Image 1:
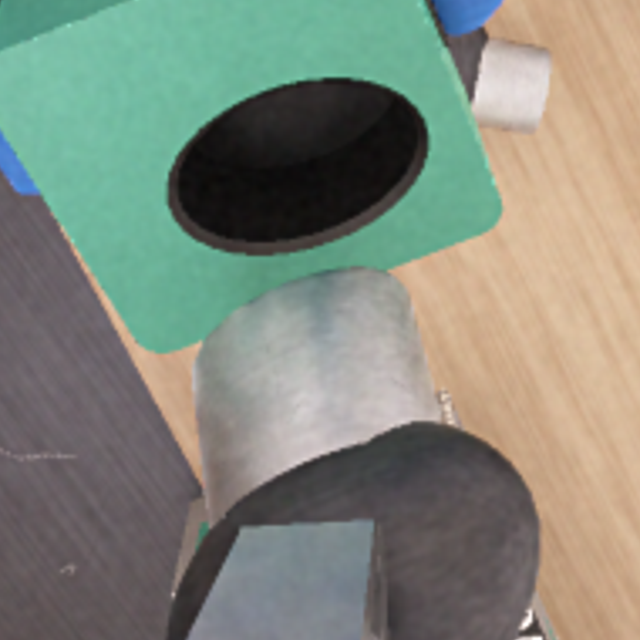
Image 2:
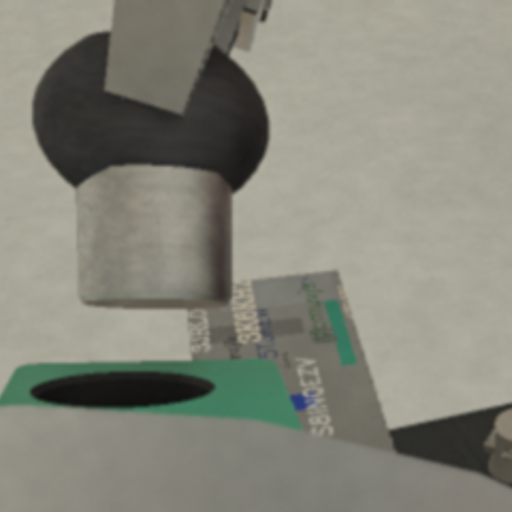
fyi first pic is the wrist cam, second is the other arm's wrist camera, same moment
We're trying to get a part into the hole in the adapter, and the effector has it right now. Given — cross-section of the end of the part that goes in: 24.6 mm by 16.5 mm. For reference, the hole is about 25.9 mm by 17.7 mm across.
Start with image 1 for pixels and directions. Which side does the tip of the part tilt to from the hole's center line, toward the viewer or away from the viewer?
Toward
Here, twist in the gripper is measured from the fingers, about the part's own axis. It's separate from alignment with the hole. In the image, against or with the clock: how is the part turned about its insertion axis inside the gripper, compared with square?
against the clock
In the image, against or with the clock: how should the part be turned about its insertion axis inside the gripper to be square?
with the clock
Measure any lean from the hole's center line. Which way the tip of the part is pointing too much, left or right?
It points too much to the left.
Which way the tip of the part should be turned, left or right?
It should be turned to the right.
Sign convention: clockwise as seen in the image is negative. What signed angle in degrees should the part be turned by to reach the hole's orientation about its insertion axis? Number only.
-16
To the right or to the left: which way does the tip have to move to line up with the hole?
Right
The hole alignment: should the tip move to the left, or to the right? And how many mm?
1.2 mm right
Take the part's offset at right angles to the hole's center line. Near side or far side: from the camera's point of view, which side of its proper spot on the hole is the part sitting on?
Far side
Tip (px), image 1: (298, 330)
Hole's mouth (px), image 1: (298, 169)
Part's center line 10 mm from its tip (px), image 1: (314, 417)
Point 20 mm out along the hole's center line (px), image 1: (308, 288)
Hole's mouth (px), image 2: (122, 388)
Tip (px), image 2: (156, 304)
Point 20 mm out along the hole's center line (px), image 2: (116, 251)
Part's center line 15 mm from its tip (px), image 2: (155, 205)
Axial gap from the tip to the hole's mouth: 10.2 mm
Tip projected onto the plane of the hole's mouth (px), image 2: (158, 367)
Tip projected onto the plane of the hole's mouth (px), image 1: (294, 269)
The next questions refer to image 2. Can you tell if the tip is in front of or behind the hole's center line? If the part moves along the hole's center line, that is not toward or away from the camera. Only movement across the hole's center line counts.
Behind
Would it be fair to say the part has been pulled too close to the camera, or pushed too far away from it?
pushed
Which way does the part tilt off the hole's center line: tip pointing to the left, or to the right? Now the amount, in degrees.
1° left
